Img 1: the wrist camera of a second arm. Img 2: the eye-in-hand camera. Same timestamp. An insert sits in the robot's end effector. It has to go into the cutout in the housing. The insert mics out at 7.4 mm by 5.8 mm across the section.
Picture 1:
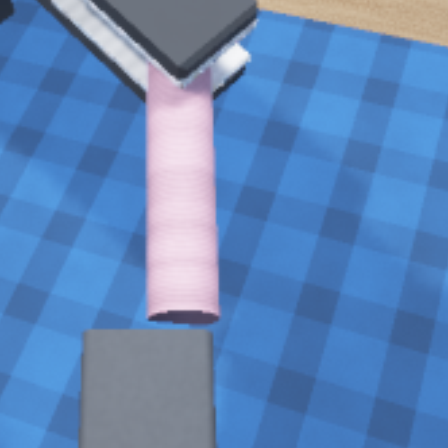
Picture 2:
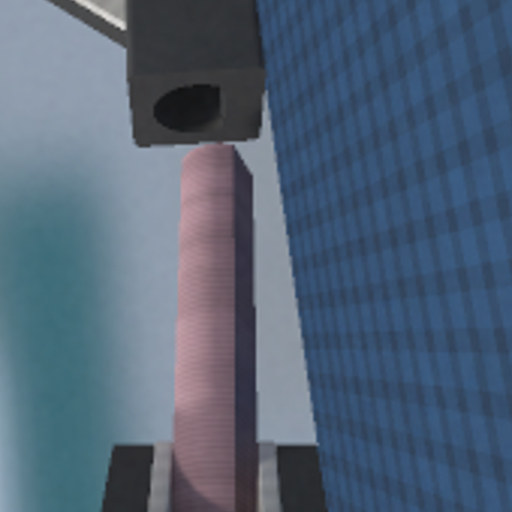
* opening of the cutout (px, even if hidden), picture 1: (147, 349)
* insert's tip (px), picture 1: (183, 318)
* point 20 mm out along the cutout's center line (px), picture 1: (147, 169)
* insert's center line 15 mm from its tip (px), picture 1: (181, 183)
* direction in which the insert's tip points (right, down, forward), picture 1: [0.00, 0.91, -0.42]
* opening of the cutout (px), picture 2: (197, 109)
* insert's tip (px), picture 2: (221, 164)
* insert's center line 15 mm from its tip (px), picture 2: (221, 321)
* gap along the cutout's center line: 4 mm
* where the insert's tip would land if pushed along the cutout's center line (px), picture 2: (218, 129)
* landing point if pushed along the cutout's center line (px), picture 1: (184, 354)
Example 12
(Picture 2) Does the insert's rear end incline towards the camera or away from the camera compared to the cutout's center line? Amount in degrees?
0.2 degrees towards
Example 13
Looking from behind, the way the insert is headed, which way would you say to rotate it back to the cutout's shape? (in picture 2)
Clockwise.
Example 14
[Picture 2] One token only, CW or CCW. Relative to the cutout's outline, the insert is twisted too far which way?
CCW
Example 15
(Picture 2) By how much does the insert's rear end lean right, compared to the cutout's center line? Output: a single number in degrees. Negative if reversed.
-4.8
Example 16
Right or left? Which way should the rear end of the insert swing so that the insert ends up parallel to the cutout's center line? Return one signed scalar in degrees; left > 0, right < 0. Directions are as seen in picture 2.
-4.8
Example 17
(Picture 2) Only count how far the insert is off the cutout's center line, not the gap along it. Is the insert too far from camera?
Yes
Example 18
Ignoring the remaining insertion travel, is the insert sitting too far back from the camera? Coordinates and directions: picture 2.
Yes.
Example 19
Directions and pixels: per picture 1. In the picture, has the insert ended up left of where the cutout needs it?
No
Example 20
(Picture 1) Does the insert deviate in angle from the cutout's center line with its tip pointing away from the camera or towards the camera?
away
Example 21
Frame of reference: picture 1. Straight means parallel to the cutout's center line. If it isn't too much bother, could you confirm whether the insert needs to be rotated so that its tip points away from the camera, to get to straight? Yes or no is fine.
No
